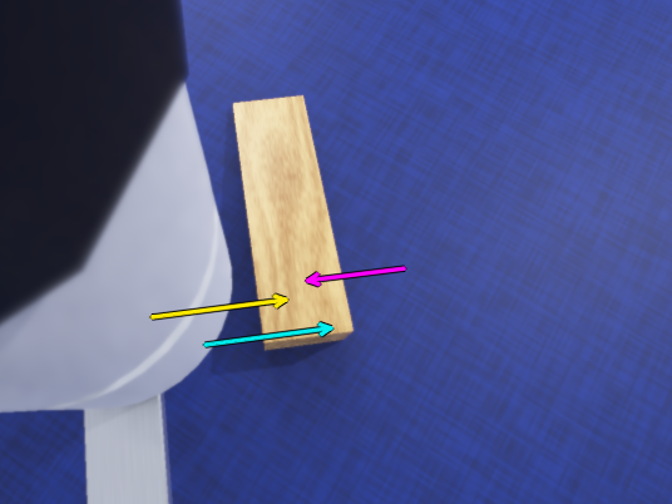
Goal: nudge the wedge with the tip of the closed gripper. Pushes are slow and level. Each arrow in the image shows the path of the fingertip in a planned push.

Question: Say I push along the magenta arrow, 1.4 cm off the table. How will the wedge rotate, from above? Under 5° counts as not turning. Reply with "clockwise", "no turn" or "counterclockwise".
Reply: clockwise
